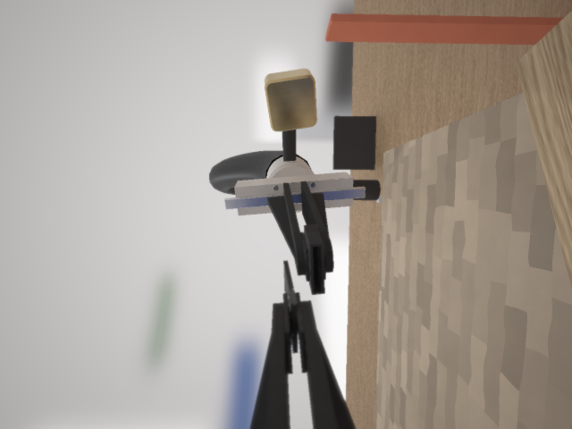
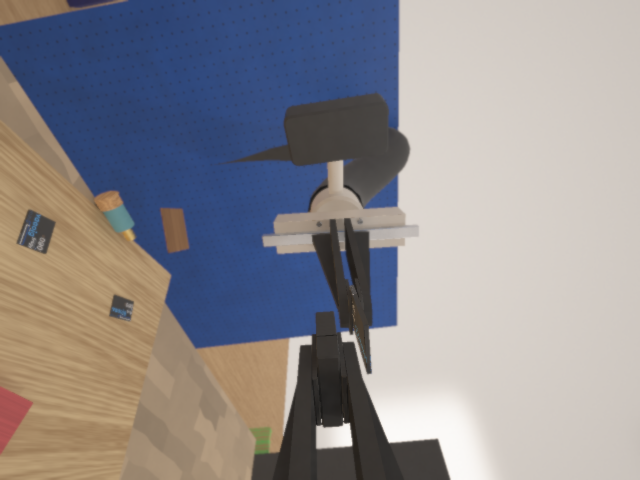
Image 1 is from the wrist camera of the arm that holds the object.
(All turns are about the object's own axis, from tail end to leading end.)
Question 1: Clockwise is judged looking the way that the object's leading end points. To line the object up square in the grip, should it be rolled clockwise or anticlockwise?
anticlockwise

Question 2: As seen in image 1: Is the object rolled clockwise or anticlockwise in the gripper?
clockwise

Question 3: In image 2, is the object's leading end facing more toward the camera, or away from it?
toward
